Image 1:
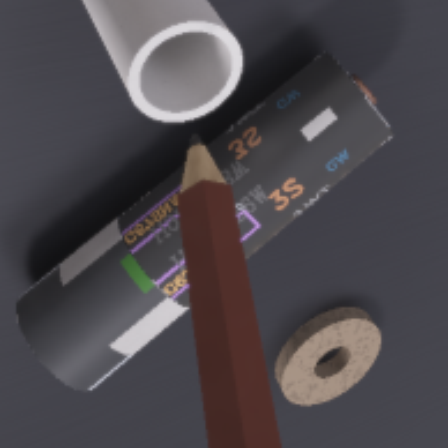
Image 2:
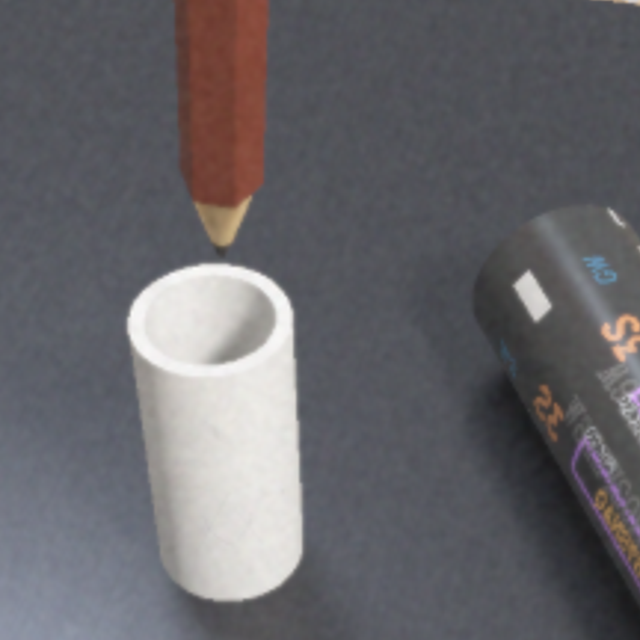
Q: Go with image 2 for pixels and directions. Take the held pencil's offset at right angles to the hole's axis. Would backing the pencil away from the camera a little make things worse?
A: No
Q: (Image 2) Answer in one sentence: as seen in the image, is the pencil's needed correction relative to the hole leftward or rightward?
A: Its needed correction is leftward.
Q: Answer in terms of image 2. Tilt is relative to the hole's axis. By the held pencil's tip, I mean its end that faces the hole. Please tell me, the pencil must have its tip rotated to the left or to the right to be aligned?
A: To the right.
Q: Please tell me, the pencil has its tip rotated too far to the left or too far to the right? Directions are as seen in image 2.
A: Too far to the left.
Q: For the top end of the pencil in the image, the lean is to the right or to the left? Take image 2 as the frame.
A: right
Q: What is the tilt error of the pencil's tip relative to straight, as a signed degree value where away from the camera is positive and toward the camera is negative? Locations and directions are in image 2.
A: +13.3°
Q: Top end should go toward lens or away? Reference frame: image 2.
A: away
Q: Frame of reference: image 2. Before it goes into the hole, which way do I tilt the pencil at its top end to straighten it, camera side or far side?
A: Far side
